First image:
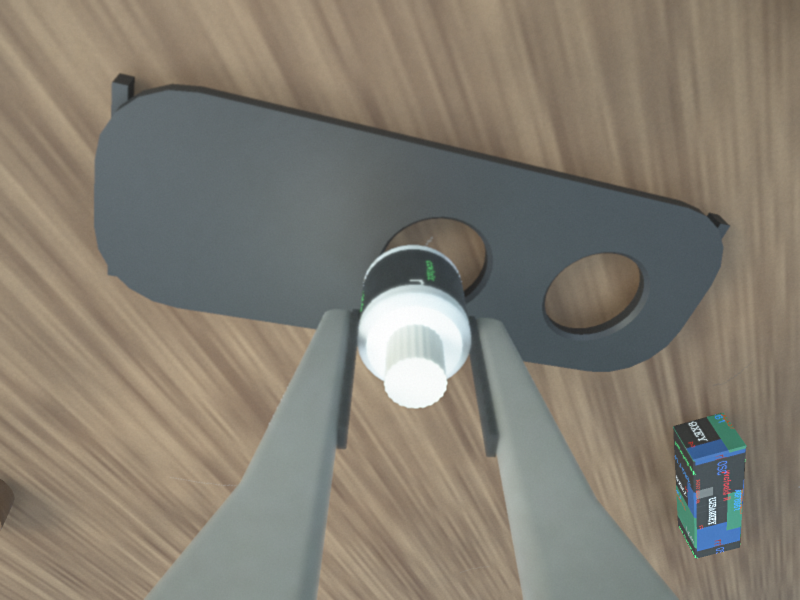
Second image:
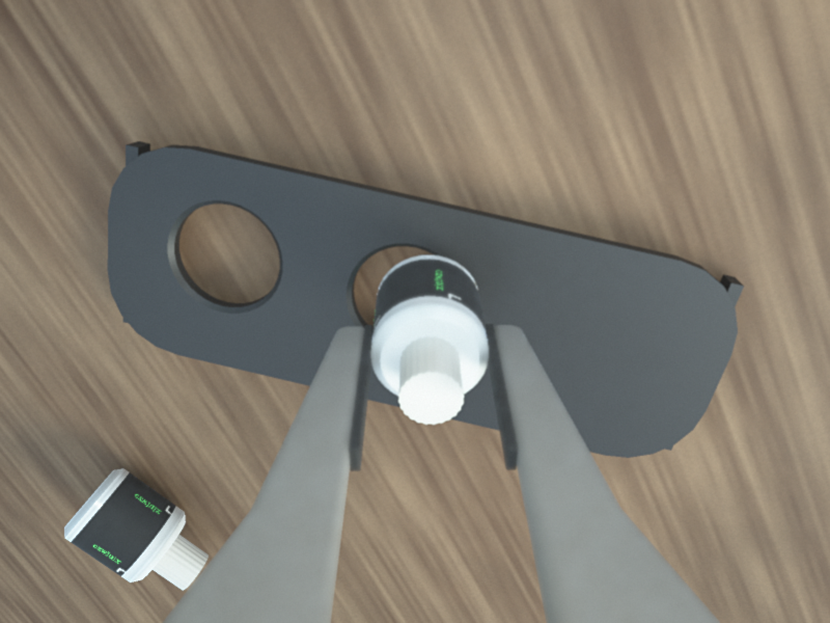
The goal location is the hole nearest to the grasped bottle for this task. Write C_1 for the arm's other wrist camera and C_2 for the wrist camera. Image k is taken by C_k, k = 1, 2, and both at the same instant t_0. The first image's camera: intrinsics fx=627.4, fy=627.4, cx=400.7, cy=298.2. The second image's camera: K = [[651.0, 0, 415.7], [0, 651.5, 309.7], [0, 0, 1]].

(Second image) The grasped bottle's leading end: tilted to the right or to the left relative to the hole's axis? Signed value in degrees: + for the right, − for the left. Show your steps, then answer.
Leading end at (427, 297)
30 mm back along its center line: (430, 371)
If it were straight, that would be at (413, 356)
The difference has a component of 21.2 px to the right
At about 5.2 px/mm, that's 21.2 / 5.2 = 4.1 mm
Its back end leans asin(4.1 / 30) = 8° that way, so its leading end points to the left
Answer: -8

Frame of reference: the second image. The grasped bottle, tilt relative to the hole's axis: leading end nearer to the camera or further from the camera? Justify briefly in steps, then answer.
If it were straight, the grasped bottle would be seen about 23° from end-on
It's seen about 28° from end-on
Its back end leans 28 - 23 = 5° further from the camera, so its leading end points nearer to the camera
Answer: nearer

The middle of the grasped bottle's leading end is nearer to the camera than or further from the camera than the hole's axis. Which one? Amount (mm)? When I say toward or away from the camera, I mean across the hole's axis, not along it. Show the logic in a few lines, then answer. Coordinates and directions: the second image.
The second image: leading end at (427, 297), hole at (404, 300)
The first image: leading end at (412, 286), hole at (435, 268)
Let g be the gap along the axis, d the offset away from the second image's camera, and s the offset to the right in the second image
s ≈ 5.0 mm
In the second image it looks -2.3 mm out along the axis: 0.4 g + 0.92 d - 0.04 s = -2.3
In the first image it looks 2.8 mm out along the axis: 0.57 g - 0.68 d - 0.46 s = 2.8
Solving: g = 4.1 mm, d = -4.1 mm
Answer: nearer, 4.1 mm

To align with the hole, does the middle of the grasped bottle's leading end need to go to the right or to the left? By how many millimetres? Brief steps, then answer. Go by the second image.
Leading end at (427, 297), hole at (404, 300)
Gap along the axis ≈ 4.0 mm
Pushed straight in, it lands at (429, 291)
Its miss has a component of 21.0 px to the right
Scale that way ≈ 4.16 px/mm
Offset = 21.0 / 4.16 = 5.0 mm
Answer: left, 5.0 mm
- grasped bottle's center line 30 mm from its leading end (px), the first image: (414, 357)
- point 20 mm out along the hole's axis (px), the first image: (448, 318)
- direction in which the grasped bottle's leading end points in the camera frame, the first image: [0.00, -0.49, 0.87]
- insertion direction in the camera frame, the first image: [-0.10, -0.59, 0.80]
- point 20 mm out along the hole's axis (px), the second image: (393, 336)
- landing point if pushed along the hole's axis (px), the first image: (410, 277)
